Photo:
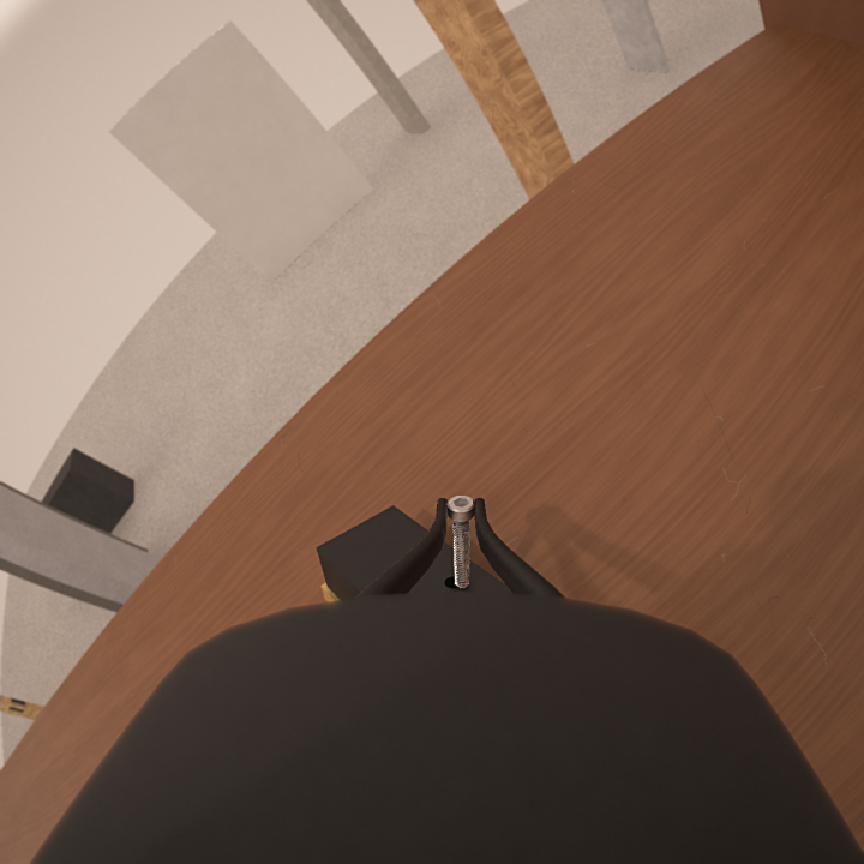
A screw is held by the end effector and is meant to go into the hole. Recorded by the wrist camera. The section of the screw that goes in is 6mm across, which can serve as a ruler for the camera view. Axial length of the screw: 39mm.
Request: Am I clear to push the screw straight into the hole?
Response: No. Shift the screw 4 mm left and 1 mm to the far side. Then push it straight in.
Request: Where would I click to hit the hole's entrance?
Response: (452, 582)
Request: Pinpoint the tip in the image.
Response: (462, 582)
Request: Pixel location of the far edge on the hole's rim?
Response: (452, 576)
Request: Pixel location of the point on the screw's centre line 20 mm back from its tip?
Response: (461, 545)
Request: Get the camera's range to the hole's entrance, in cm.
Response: 18.5 cm
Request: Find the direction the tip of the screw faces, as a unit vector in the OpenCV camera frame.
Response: [0.05, 0.88, 0.48]
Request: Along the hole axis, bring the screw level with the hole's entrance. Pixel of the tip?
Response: (462, 584)
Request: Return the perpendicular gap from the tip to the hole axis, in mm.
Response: 4
